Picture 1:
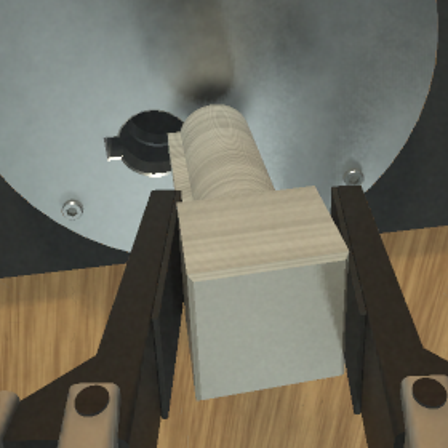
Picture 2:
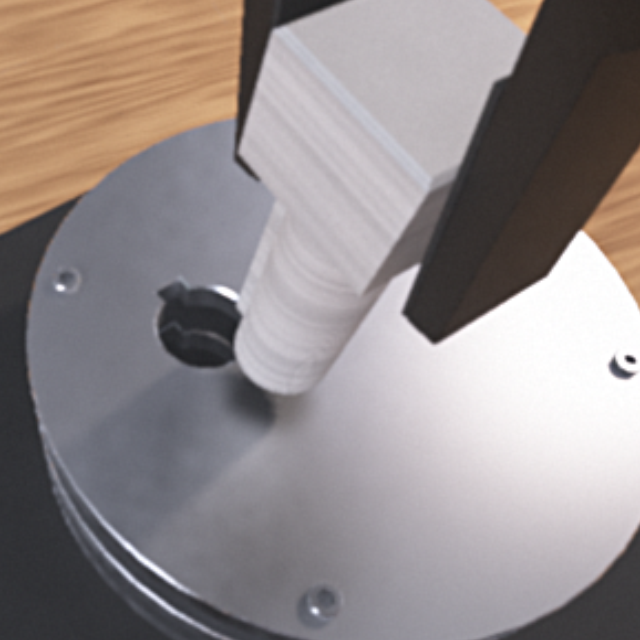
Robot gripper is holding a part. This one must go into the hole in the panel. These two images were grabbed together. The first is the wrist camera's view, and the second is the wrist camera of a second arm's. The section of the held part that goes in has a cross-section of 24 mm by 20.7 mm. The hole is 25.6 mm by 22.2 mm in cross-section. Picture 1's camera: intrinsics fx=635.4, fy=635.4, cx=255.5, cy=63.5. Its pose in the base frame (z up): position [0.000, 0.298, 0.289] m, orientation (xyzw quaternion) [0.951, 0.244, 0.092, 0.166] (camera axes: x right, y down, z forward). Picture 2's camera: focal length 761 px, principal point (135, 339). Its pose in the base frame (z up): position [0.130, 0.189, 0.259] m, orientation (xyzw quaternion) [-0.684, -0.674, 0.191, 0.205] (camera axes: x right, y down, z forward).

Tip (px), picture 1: (214, 135)
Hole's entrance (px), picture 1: (154, 143)
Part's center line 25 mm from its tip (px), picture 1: (227, 179)
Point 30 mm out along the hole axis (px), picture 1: (148, 197)
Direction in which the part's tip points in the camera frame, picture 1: [-0.19, -0.35, 0.92]
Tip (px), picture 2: (282, 350)
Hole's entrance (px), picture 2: (204, 325)
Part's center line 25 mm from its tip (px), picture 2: (315, 289)
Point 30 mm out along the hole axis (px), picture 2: (218, 241)
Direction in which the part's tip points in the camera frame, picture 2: [-0.07, 0.46, 0.88]
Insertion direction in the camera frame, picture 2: [-0.02, 0.54, 0.84]
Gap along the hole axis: 9.1 mm
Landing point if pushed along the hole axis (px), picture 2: (275, 371)
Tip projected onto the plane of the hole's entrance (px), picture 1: (213, 121)

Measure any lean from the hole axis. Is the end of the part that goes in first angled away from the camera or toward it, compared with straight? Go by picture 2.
away

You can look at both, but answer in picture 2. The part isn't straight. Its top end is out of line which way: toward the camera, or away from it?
toward

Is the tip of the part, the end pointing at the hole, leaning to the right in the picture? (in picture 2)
No

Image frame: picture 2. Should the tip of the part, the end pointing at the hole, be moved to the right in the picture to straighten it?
Yes

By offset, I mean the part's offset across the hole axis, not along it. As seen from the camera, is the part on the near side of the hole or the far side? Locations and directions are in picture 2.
near

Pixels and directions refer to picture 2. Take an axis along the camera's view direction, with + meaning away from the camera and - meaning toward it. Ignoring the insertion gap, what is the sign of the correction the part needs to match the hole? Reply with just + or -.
+

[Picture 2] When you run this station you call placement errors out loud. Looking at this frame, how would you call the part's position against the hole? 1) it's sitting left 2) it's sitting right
2

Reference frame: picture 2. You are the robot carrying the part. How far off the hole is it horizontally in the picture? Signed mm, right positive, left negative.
+18.0 mm
